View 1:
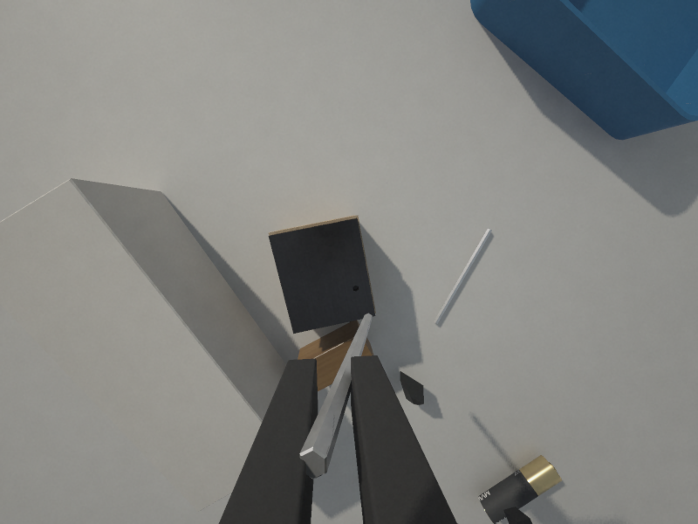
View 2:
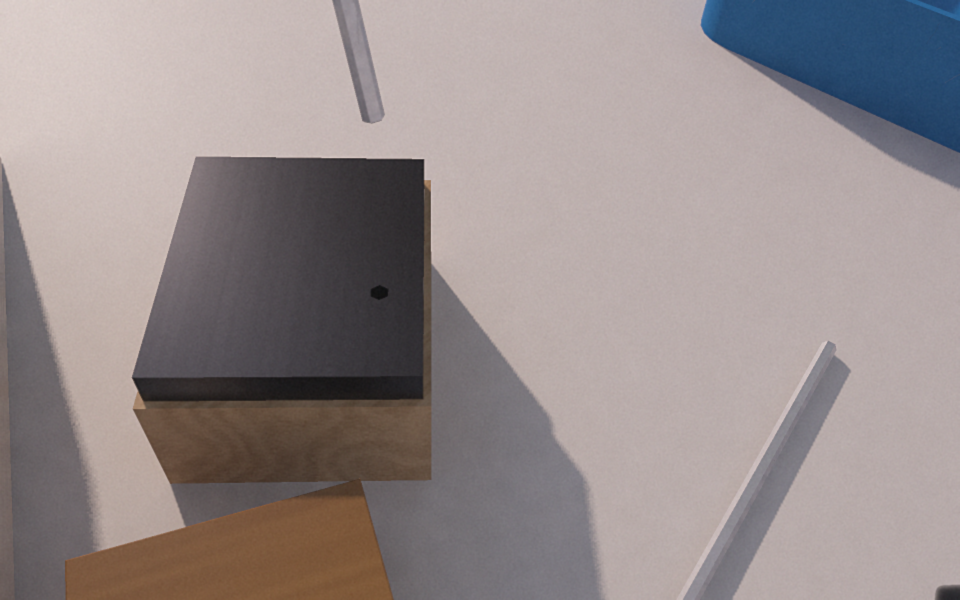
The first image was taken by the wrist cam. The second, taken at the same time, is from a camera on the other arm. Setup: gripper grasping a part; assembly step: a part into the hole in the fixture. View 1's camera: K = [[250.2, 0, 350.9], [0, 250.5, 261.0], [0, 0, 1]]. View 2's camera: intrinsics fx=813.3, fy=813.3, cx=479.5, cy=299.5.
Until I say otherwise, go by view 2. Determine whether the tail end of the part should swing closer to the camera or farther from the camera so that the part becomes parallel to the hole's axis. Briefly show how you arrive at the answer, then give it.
If it were straight, the part would be seen about 53° from end-on
It's seen about 68° from end-on
Its tail end leans 68 - 53 = 15° farther from the camera, so its leading end points closer to the camera
Answer: closer
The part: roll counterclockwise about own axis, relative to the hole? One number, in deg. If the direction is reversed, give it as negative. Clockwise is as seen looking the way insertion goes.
-11
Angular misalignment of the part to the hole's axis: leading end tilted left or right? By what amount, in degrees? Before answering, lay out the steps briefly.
Leading end at (374, 119)
10 mm back along its center line: (357, 52)
If it were straight, that would be at (370, 58)
The difference has a component of 12.0 px left
At about 7.37 px/mm, that's 12.0 / 7.37 = 1.6 mm
Its tail end leans asin(1.6 / 10) = 9° that way, so its leading end points right
Answer: 9° right
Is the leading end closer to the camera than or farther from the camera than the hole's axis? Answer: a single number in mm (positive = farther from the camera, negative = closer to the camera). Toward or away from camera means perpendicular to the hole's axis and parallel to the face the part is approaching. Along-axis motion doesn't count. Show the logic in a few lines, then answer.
View 2: leading end at (374, 119), hole at (379, 292)
View 1: leading end at (368, 317), hole at (355, 288)
Let g be the gap along the axis, d the offset away from view 2's camera, and s the offset to the right in view 2
s ≈ 1.0 mm
In view 2 it looks 25.1 mm out along the axis: 0.66 g + 0.75 d = 25.1
In view 1 it looks 12.7 mm out along the axis: 0.3 g - 0.95 d + 0.05 s = 12.7
Solving: g = 39.1 mm, d = -1.0 mm
Answer: -1.0
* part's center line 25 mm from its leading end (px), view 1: (361, 334)
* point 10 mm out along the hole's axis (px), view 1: (357, 293)
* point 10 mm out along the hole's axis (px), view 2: (376, 254)
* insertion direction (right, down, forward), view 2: [-0.05, 0.65, 0.76]
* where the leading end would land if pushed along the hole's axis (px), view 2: (385, 296)
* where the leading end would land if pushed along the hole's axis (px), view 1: (357, 289)
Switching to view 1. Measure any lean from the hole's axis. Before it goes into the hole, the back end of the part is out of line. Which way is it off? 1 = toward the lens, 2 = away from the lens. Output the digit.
1
